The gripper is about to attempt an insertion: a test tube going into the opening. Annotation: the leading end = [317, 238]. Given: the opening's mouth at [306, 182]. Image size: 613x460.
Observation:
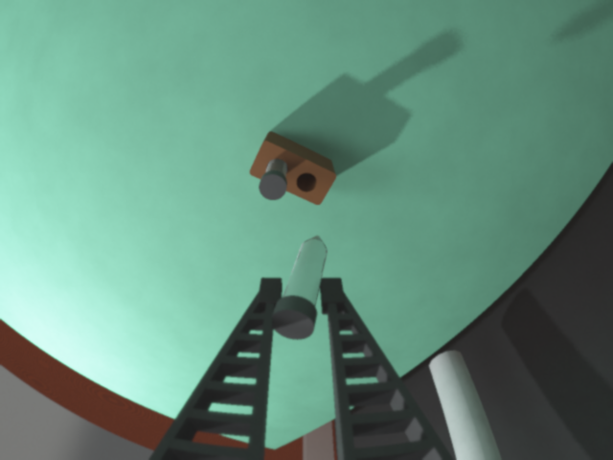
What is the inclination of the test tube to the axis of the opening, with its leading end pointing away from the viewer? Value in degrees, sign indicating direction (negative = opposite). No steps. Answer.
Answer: 1
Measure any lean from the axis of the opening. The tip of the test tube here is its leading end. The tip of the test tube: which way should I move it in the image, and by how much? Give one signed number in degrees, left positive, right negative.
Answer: 11°
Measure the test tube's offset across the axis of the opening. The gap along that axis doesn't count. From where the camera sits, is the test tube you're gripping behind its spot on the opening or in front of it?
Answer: Behind
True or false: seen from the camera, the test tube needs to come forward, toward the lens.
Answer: True
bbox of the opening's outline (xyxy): [296, 172, 316, 191]
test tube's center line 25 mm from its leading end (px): [310, 263]
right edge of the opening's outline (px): [316, 181]
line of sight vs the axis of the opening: 21°
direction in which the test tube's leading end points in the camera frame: [0.18, -0.49, 0.85]
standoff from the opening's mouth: 67.0 mm
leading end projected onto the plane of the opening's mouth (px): [313, 192]
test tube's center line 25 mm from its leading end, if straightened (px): [319, 263]
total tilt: 11°
